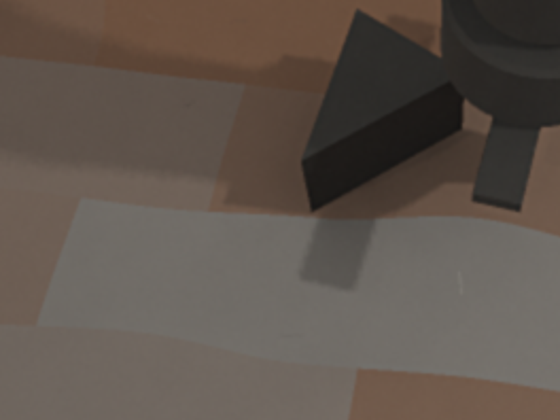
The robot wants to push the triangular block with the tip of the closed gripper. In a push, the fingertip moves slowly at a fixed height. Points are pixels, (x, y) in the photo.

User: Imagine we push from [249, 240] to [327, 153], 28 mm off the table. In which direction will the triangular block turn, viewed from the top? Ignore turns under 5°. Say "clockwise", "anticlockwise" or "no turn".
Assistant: no turn
